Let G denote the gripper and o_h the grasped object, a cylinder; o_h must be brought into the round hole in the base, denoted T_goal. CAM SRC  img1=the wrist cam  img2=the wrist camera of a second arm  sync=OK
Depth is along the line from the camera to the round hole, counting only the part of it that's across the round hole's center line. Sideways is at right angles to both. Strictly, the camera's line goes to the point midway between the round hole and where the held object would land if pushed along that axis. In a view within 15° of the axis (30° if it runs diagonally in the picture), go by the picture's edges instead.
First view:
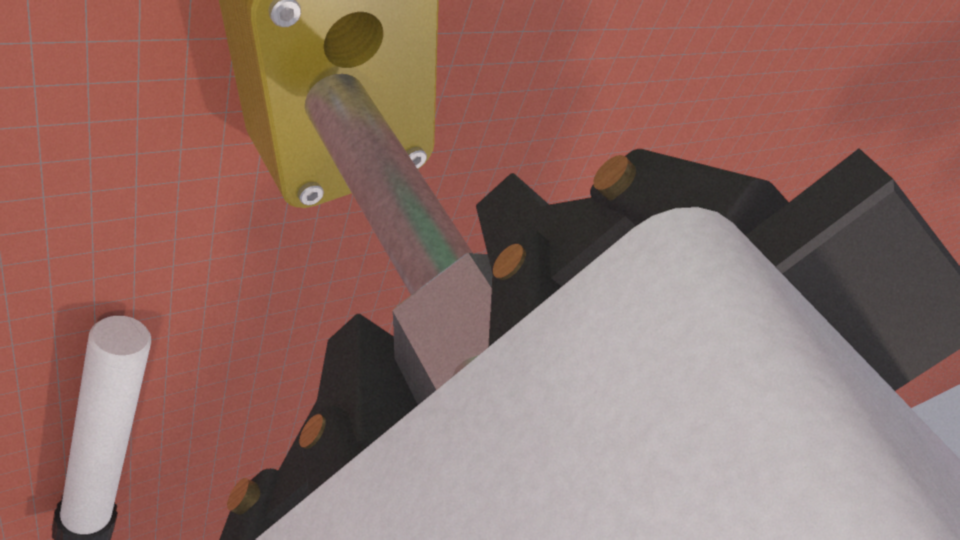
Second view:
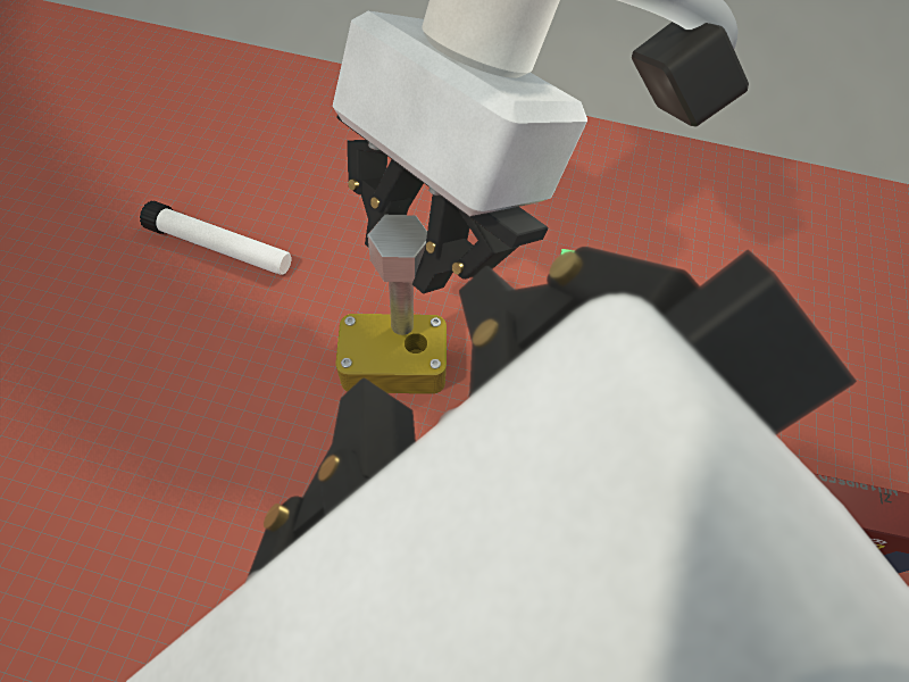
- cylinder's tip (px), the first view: (334, 100)
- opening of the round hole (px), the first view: (354, 40)
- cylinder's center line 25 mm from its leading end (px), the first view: (391, 191)
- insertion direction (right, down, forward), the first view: [-0.49, -0.70, 0.52]
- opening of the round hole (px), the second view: (415, 343)
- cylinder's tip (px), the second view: (402, 325)
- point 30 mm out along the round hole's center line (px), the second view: (414, 311)
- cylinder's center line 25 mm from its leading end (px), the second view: (401, 296)
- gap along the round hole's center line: 6.0 mm
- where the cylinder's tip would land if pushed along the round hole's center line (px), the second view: (402, 331)
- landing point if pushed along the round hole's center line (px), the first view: (321, 80)
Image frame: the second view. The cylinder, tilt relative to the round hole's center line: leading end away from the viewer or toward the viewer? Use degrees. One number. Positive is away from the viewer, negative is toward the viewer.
-2
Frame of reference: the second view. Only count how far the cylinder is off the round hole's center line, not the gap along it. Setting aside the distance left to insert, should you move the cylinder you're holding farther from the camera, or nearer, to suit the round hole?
Nearer
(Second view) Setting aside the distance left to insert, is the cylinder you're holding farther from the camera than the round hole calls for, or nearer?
Farther
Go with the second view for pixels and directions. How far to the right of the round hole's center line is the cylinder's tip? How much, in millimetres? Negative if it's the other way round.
-6.2
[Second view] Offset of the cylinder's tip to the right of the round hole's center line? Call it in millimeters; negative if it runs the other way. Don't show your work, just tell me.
-6.2
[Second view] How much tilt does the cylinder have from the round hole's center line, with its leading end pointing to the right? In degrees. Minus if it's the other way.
-1
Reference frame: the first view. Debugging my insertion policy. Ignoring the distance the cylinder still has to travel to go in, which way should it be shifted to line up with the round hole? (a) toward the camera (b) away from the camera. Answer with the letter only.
a
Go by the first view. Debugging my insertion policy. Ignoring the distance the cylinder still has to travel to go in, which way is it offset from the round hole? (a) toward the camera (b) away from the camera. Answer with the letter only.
b
